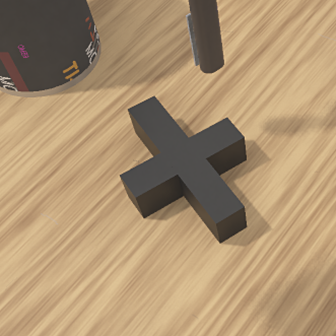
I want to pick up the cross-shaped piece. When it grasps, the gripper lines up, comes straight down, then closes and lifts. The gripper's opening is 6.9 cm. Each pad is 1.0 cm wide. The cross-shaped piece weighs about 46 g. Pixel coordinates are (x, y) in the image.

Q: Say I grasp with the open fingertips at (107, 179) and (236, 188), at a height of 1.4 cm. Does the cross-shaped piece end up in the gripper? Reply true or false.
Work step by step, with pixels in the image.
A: Way in: clear.
The fingers overlap it by 0.7 cm from their tips.
Width at the pads: 5.6 cm
Once gripped, the pads press on it about 15° from head-on.
Weight: about 46 g
Center of mass: (186, 167), 1.4 cm horizontally from the middle of where it's gripped
The pads can hold that.
Answer: true
